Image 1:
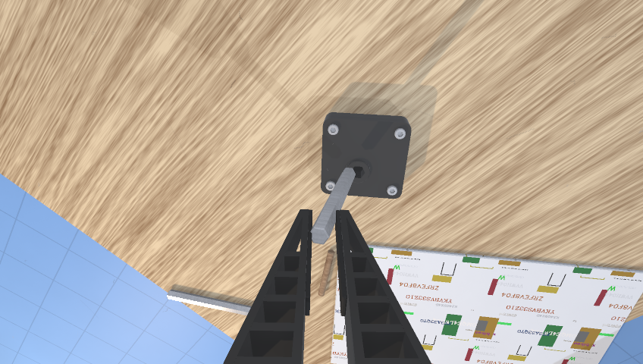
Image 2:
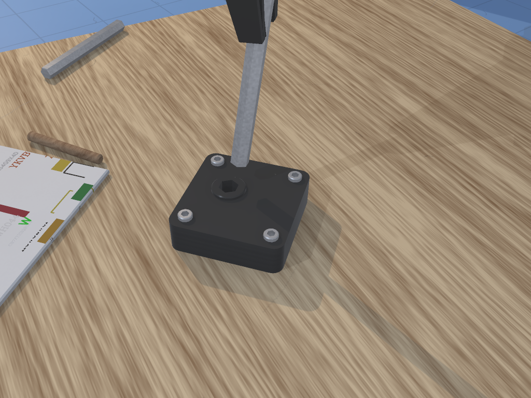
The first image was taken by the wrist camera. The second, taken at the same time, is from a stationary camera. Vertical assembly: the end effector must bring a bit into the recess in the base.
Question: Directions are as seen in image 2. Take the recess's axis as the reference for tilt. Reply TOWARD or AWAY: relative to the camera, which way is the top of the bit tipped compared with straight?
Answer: AWAY
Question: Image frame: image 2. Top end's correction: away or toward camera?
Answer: toward
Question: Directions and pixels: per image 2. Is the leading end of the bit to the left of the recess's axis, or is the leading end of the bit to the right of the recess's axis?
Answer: right
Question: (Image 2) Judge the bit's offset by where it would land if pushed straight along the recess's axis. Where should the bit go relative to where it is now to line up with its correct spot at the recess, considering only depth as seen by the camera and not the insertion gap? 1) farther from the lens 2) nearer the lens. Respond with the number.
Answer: 2
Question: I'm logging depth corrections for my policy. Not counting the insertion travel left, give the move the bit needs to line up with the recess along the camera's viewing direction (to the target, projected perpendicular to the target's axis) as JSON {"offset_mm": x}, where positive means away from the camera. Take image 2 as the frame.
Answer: {"offset_mm": -3.4}
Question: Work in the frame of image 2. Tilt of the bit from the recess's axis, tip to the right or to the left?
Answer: left
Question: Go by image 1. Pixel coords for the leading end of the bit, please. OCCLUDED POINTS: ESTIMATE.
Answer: (348, 173)
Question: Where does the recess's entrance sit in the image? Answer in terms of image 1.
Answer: (357, 172)
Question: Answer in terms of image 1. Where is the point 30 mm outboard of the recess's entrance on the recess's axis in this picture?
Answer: (357, 199)
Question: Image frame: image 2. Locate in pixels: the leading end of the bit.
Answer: (239, 163)
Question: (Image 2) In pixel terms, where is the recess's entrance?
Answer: (228, 186)
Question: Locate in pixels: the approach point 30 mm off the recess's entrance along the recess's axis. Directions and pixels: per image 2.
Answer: (226, 120)
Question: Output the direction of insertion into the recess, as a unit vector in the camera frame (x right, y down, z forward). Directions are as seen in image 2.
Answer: [-0.02, 0.74, 0.67]
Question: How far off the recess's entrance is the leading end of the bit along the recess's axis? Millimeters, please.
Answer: 8.3 mm
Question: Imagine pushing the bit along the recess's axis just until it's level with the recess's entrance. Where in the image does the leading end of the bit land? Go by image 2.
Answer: (239, 180)
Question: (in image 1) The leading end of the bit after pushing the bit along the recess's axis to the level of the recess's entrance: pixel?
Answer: (349, 166)
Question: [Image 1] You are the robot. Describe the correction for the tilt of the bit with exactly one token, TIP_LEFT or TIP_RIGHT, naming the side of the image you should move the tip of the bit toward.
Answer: TIP_LEFT
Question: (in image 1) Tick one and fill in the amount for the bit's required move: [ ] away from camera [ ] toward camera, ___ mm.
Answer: Away from camera, 3.0 mm
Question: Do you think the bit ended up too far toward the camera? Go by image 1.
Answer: Yes
